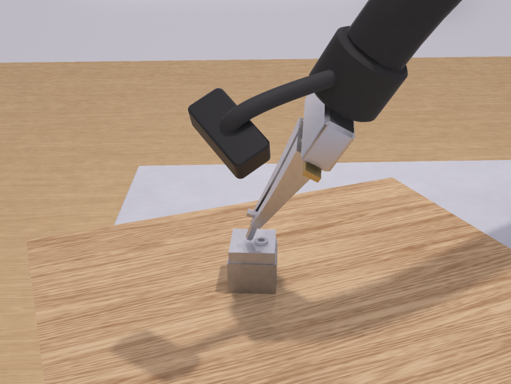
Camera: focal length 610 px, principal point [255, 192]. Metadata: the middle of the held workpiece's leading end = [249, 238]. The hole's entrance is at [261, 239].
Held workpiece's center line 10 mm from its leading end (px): [251, 231]
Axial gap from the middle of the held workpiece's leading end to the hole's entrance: 1.5 mm
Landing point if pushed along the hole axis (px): [249, 239]
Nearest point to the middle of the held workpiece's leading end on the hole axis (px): [261, 238]
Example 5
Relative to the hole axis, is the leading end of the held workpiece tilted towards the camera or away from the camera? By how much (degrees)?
Can't tell exactly from this view: somewhere between 2.0° towards and 30.0° away. A closer look or another angle would help.
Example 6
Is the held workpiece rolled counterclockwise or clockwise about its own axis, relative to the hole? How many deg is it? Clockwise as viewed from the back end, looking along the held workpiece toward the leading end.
Hard to tell from this view: somewhere between 33.0° clockwise and 26.0° counterclockwise. I'd look again from closer, or from another side.
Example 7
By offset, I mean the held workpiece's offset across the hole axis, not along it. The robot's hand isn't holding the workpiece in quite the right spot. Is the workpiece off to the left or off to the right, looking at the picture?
It's off to the left.
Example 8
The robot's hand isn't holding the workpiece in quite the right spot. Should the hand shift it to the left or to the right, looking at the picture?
It should shift it to the right.
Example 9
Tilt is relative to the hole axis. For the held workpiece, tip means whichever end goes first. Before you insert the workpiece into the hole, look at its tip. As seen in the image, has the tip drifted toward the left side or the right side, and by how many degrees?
The left side, 16.9 degrees
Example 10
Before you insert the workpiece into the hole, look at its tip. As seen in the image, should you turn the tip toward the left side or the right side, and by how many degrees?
The right side, 16.9 degrees
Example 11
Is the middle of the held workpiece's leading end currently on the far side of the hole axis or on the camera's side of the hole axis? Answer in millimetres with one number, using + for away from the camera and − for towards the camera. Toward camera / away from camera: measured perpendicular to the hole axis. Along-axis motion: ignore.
+1.1
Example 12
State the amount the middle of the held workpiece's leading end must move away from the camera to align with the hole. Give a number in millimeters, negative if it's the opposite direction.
-1.1
